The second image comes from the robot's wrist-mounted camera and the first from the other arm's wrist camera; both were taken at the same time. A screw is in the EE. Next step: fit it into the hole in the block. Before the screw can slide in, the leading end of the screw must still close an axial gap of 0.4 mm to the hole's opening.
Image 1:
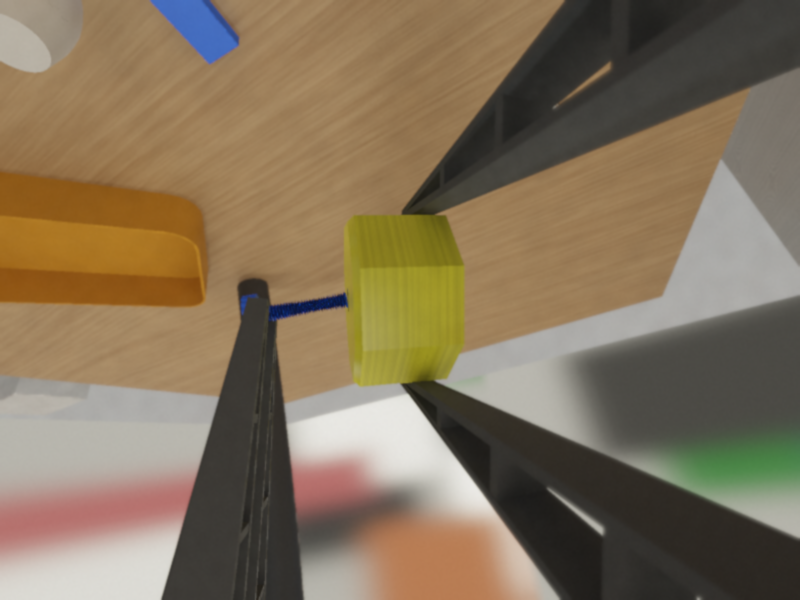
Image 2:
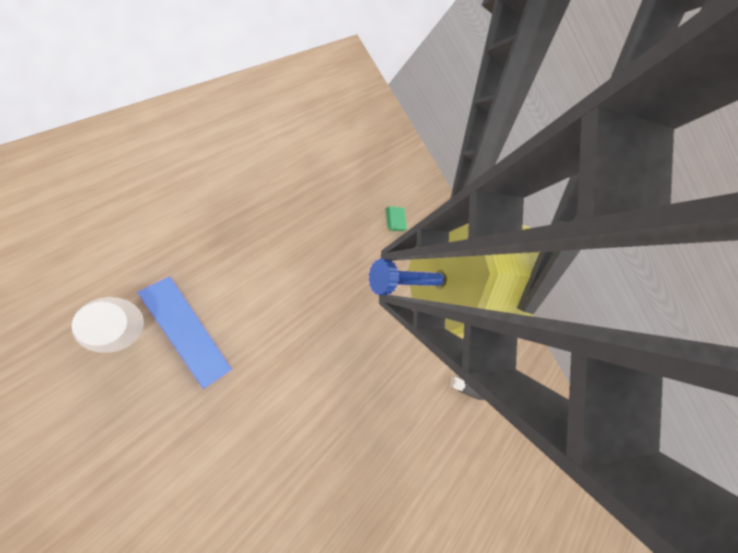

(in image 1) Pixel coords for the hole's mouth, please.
(348, 299)
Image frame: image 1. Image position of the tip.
(346, 299)
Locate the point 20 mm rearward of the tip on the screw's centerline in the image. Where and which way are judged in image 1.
(277, 311)
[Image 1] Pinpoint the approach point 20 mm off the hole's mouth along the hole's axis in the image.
(277, 302)
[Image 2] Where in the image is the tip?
(439, 279)
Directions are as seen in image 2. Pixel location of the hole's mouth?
(440, 279)
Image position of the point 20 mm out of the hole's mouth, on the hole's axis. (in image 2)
(394, 277)
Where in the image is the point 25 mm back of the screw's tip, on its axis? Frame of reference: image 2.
(386, 277)
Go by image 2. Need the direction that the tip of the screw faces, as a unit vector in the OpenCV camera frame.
[0.82, 0.04, 0.57]
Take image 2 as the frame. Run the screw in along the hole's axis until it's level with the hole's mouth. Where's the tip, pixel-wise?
(440, 279)
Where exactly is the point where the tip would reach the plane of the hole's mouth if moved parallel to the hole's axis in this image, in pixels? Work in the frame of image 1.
(348, 299)
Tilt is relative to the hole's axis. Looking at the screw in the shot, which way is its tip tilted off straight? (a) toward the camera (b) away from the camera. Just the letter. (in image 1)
b
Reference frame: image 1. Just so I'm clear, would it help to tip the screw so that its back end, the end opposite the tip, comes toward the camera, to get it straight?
No
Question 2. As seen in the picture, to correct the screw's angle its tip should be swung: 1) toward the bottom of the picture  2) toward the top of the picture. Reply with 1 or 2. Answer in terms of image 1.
1
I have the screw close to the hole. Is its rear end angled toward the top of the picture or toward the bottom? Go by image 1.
Bottom
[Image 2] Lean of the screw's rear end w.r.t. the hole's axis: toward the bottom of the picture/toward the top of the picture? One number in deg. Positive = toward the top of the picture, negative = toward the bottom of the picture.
-0.1
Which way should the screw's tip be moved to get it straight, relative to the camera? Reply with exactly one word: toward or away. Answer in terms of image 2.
toward
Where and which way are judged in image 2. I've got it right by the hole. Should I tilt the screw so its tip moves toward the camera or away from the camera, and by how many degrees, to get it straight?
Tip toward the camera, 7.7°
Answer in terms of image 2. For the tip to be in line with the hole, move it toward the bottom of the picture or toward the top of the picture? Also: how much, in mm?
0.0 mm
